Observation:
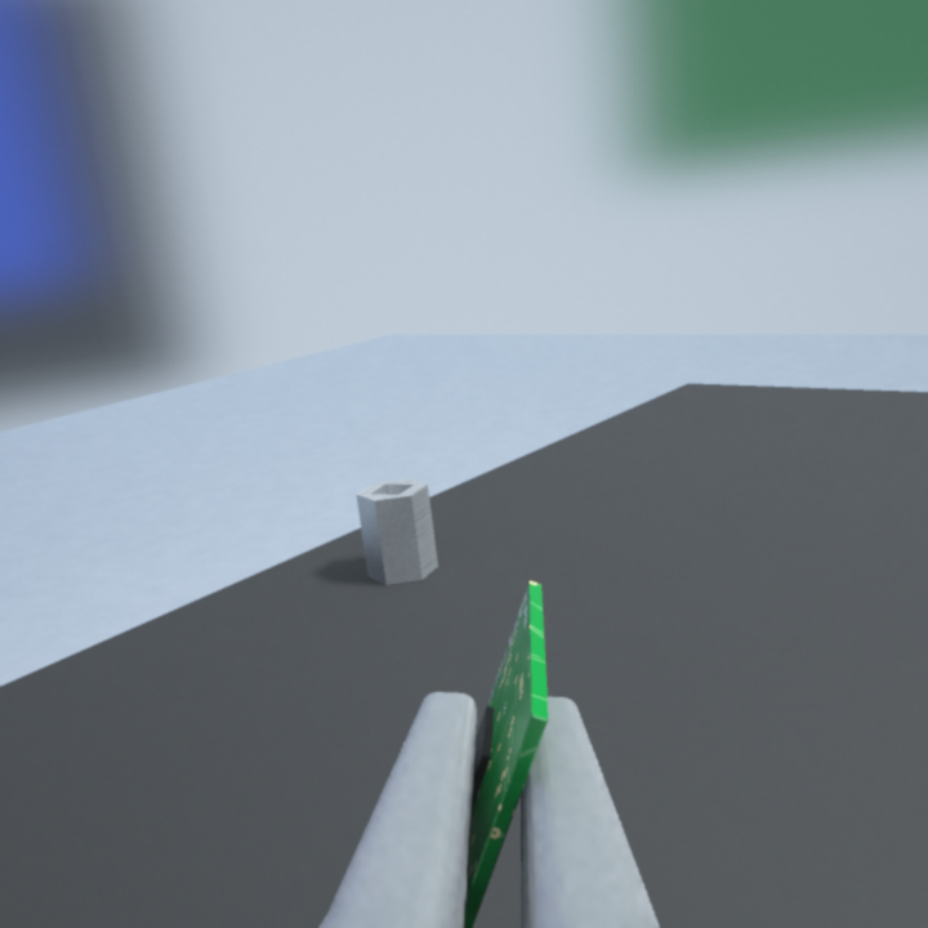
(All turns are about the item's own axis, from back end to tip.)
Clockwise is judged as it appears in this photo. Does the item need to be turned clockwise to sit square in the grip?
No

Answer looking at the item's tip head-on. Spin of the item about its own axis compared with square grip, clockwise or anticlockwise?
Anticlockwise
